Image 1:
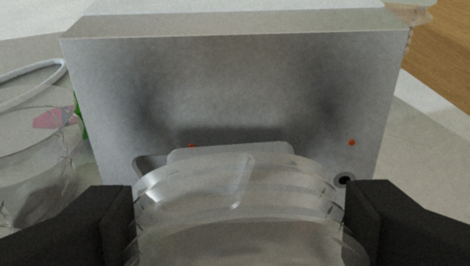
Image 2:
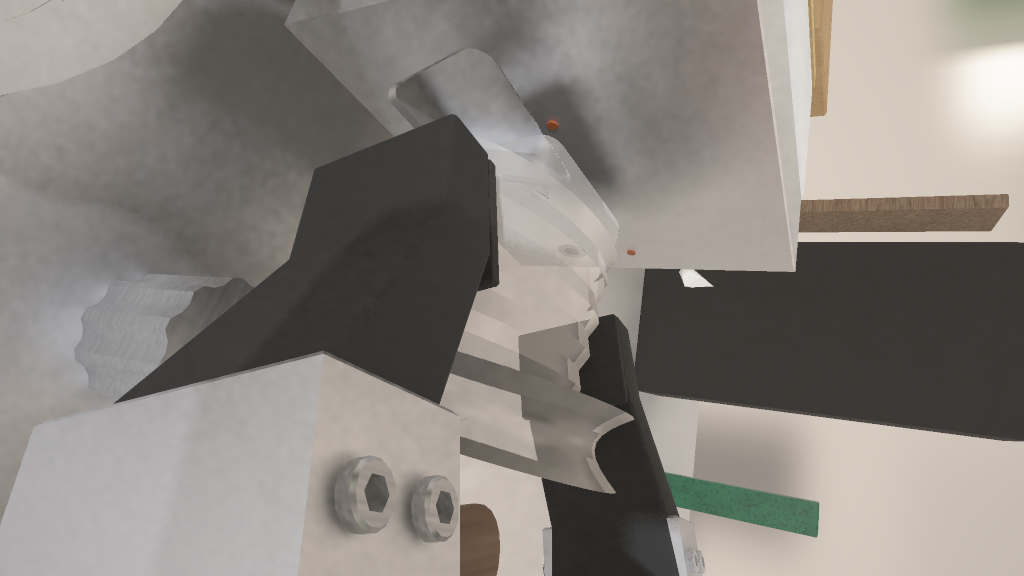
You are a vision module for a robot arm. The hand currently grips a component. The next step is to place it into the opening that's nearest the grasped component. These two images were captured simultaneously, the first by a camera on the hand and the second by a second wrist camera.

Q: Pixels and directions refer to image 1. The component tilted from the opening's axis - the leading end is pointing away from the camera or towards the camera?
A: Towards
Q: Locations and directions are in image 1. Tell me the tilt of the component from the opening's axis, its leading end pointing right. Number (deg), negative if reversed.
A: -5
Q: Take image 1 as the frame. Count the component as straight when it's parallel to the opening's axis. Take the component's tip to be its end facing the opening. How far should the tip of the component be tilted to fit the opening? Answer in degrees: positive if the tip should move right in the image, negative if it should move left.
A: +5°
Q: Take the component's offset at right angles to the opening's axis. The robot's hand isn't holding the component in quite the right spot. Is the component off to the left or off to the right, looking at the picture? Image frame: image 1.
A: It's off to the right.
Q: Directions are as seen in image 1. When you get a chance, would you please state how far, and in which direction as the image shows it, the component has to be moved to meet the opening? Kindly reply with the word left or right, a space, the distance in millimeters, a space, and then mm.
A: left 11.0 mm
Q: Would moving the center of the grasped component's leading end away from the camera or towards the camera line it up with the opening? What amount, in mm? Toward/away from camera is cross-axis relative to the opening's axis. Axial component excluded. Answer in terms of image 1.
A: Away, 10.1 mm
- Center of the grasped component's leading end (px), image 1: (231, 170)
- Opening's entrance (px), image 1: (195, 184)
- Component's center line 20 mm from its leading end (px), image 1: (237, 224)
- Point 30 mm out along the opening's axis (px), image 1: (187, 261)
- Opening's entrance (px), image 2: (477, 132)
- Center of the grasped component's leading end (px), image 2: (541, 183)
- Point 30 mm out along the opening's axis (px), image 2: (433, 279)
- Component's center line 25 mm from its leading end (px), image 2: (503, 306)
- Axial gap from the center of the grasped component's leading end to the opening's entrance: 4.1 mm
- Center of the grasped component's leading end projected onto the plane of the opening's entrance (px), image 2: (546, 165)
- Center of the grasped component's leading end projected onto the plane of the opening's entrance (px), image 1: (231, 161)
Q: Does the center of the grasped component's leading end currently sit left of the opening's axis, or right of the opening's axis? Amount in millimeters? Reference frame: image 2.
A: Right, 14.2 mm
